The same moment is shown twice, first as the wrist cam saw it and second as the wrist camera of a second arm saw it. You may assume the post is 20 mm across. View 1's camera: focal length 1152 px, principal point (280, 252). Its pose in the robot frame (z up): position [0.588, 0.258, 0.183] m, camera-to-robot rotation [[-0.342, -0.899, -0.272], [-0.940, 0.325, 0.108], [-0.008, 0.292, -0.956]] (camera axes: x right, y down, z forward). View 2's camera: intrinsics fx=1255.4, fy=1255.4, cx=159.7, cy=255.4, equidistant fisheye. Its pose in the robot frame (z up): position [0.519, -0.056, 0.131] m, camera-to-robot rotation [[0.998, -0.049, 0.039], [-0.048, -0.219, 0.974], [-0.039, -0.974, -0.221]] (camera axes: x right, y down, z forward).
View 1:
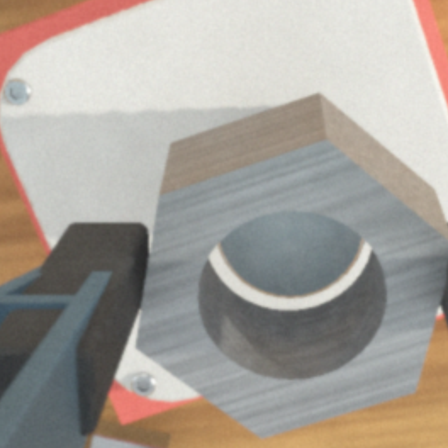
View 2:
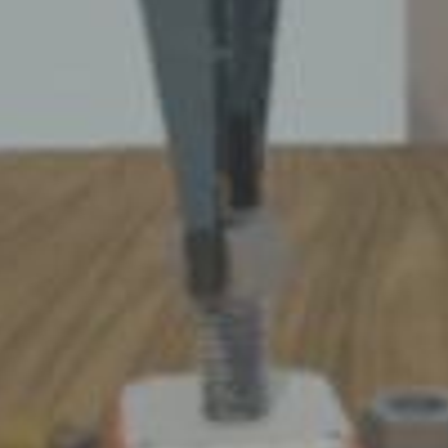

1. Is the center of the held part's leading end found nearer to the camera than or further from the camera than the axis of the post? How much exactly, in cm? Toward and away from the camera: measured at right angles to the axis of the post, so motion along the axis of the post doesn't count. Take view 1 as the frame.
0.01 cm nearer
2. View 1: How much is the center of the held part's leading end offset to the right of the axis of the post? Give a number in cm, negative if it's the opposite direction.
-0.01
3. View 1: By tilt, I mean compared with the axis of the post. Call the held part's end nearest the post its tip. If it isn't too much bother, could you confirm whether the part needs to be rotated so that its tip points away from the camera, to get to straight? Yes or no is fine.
Yes
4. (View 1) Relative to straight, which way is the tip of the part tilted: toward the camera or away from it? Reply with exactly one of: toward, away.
toward
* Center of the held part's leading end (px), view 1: (289, 235)
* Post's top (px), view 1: (290, 227)
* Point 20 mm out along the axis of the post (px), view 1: (290, 277)
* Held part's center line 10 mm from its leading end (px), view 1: (290, 270)
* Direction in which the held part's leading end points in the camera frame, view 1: [-0.01, -0.42, 0.91]
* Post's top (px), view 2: (232, 297)
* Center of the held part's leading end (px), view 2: (232, 284)
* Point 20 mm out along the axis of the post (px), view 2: (230, 225)
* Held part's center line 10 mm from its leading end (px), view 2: (226, 248)
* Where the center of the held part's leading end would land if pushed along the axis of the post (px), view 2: (233, 297)
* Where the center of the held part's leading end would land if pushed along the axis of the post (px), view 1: (289, 227)
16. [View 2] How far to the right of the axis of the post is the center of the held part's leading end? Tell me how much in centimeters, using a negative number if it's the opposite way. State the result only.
0.01
